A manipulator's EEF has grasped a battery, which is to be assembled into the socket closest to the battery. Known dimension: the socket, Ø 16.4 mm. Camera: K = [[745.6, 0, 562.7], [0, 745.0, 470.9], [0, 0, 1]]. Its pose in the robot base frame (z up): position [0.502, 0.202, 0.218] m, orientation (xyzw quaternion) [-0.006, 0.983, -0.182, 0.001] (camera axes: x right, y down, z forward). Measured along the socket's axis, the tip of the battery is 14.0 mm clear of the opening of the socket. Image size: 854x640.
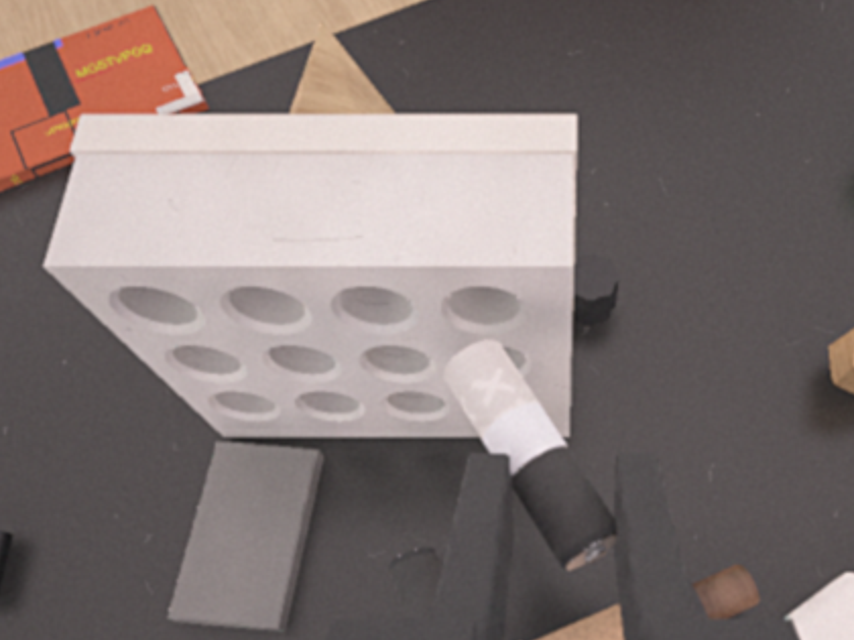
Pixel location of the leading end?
(472, 360)
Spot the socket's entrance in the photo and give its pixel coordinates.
(484, 311)
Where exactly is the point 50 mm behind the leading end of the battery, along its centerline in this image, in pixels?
(594, 552)
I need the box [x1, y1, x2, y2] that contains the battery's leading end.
[443, 338, 500, 381]
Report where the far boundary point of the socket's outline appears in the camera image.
(483, 330)
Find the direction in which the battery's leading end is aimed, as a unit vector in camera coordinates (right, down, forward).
[-0.52, -0.81, 0.28]
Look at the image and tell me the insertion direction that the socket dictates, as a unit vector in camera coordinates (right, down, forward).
[0.00, -0.93, 0.36]
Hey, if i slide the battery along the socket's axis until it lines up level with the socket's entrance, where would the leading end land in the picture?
(474, 306)
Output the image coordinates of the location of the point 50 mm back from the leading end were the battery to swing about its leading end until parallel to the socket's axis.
(460, 586)
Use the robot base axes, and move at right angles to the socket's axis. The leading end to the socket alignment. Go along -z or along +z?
-z
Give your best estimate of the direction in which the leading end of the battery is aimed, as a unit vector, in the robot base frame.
[0.53, -0.85, 0.03]
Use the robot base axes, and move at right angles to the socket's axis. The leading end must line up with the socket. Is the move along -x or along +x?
-x
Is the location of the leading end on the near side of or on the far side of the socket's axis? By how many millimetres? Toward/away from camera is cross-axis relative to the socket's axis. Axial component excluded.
Near side, 2 mm
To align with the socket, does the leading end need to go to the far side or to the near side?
Far side
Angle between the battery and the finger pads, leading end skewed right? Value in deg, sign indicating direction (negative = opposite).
-31.4
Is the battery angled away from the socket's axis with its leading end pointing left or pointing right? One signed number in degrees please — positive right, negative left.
-31.4
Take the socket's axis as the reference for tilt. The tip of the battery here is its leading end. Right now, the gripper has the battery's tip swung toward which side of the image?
Left
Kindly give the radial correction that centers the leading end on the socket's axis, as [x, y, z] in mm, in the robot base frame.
[-1.9, 0.0, -2.1]
